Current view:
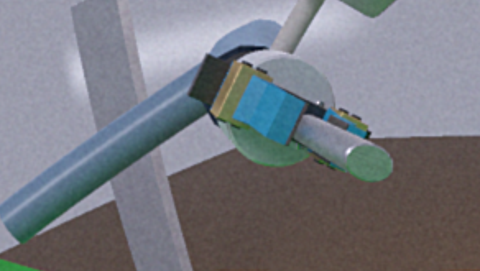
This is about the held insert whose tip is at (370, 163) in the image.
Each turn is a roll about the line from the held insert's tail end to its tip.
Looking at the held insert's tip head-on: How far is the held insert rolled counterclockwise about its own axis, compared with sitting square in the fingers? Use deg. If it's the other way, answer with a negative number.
4
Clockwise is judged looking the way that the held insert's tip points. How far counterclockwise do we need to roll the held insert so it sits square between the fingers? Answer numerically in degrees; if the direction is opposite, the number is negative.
4
